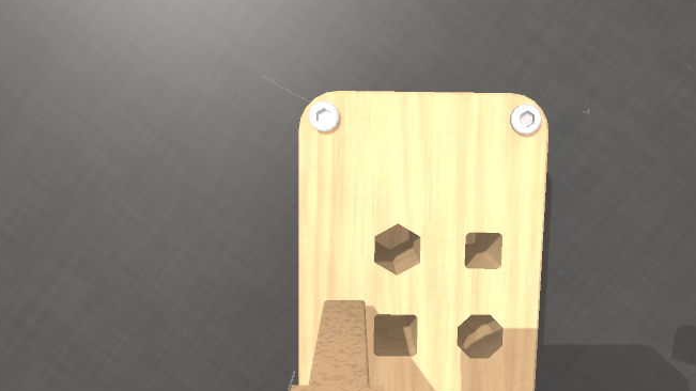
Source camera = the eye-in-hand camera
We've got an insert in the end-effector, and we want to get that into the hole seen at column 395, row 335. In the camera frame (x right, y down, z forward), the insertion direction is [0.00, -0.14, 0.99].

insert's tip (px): x=344, y=319
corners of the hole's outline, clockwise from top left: x=374, y=314, x=417, y=314, x=416, y=356, x=373, y=356
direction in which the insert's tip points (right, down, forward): [-0.01, -0.14, 0.99]
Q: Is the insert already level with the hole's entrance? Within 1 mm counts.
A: no
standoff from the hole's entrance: 6.8 mm
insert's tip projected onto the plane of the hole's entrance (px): x=345, y=311
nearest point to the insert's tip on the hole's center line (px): x=397, y=345
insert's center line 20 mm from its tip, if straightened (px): x=341, y=352
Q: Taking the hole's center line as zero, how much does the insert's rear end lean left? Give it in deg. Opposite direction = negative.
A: 0
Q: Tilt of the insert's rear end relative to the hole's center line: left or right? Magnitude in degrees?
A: 0 degrees
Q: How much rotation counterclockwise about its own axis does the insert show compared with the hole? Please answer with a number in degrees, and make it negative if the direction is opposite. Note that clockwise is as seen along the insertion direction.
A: 1
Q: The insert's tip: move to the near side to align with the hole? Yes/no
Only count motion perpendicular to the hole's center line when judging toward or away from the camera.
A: no
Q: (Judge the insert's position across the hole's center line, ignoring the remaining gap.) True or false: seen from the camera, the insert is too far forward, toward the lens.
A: True
